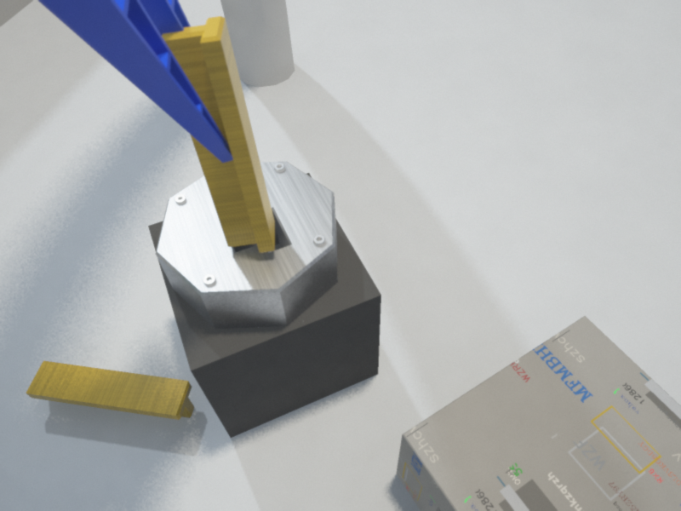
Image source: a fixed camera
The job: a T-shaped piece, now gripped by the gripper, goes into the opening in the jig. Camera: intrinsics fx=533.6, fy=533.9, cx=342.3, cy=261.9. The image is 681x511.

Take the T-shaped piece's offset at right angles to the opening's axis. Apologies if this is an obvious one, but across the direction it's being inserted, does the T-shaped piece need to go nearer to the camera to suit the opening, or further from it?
further
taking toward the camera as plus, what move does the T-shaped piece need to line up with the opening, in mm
-5 mm
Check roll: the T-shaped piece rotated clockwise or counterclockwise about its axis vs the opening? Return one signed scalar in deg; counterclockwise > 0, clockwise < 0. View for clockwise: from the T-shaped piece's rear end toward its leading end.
-18
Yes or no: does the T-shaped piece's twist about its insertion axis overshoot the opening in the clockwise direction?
Yes
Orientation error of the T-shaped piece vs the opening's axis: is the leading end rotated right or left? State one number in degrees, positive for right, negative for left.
1
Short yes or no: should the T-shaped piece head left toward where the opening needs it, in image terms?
No
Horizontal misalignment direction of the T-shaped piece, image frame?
left
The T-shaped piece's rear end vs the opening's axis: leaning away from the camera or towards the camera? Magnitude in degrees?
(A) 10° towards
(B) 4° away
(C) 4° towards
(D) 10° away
D
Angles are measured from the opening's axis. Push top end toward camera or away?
toward
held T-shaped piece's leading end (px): (252, 240)
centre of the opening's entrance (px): (256, 234)
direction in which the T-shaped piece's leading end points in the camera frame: [0.10, 0.72, 0.68]
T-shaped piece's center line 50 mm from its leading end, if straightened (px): (230, 160)
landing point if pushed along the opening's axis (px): (252, 243)
